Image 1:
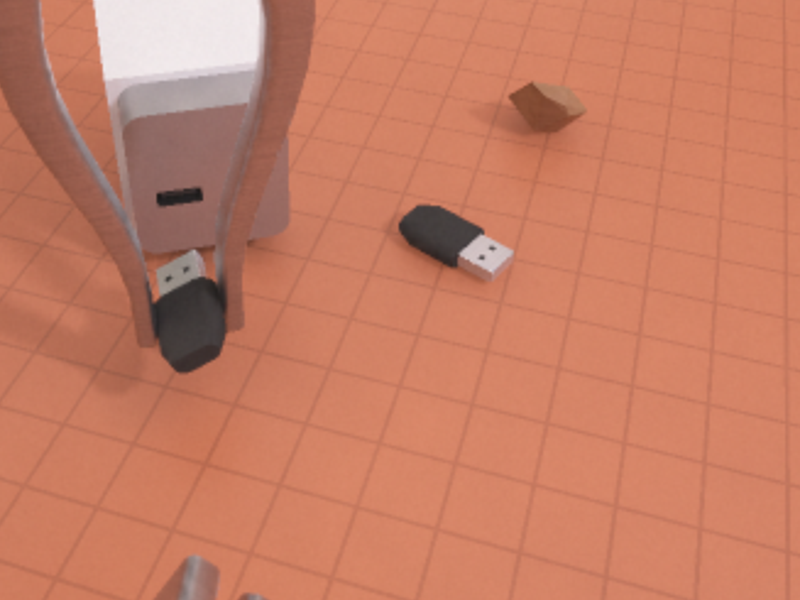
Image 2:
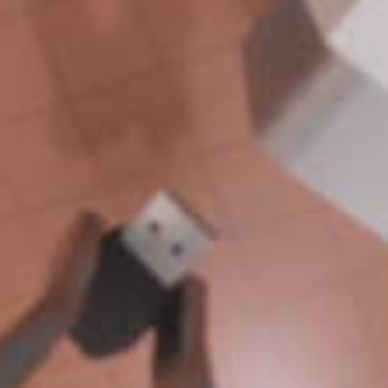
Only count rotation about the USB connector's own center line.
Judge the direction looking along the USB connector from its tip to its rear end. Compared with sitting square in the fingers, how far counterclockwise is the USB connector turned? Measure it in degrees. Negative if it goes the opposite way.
-26
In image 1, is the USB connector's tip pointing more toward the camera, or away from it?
away
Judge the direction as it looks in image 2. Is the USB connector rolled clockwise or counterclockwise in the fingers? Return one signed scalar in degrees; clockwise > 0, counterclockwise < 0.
+26
